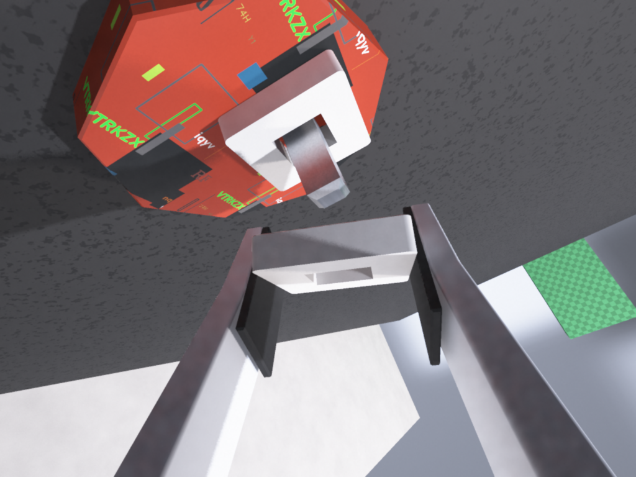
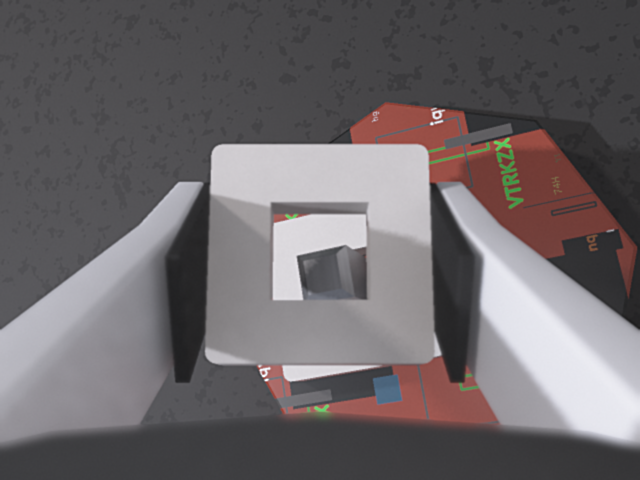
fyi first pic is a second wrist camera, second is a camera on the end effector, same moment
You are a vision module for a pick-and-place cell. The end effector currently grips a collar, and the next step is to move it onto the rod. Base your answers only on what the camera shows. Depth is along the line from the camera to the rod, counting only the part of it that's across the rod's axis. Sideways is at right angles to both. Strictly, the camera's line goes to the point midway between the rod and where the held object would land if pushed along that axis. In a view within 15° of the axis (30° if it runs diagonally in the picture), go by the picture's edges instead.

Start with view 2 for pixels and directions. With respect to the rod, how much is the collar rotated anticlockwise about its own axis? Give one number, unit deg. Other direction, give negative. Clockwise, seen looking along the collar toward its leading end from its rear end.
-9
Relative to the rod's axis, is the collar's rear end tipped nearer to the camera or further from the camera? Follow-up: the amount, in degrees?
Nearer, 14°
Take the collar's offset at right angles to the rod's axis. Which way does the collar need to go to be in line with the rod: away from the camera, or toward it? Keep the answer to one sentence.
It needs to go away from the camera.
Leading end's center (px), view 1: (338, 246)
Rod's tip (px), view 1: (331, 198)
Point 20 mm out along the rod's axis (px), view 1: (356, 253)
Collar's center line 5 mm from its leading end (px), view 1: (339, 262)
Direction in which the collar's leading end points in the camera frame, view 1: [-0.08, -0.95, 0.31]
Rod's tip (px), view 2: (322, 274)
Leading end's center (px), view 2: (319, 259)
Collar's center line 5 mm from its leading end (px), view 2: (319, 254)
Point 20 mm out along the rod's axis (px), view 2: (292, 261)
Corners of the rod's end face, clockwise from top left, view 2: (303, 261), (336, 253), (342, 288), (308, 295)
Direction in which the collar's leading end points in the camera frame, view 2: [0.00, 0.21, 0.98]
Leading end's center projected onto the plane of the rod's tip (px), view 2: (340, 270)
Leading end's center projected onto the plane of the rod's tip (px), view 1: (320, 204)
